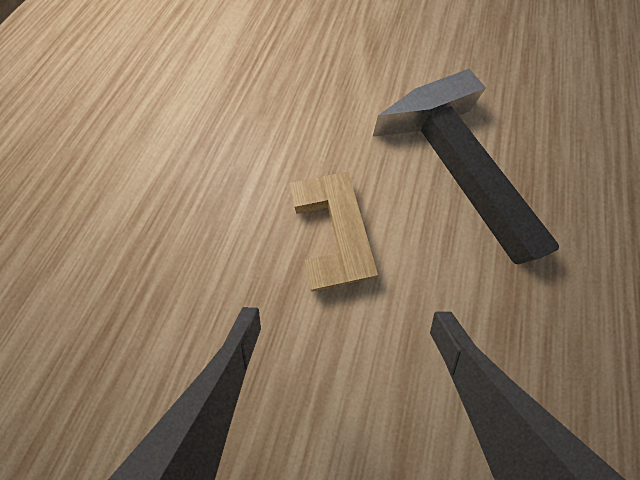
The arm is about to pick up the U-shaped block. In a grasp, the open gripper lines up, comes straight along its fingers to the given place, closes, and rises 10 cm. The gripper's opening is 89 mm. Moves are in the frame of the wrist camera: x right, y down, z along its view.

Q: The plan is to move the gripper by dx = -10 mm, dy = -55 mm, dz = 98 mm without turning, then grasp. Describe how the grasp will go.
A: It's held firmly, and lifts cleanly.

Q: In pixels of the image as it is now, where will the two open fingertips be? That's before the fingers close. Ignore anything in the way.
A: (274, 225) and (371, 226)

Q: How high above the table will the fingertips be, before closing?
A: 9 mm
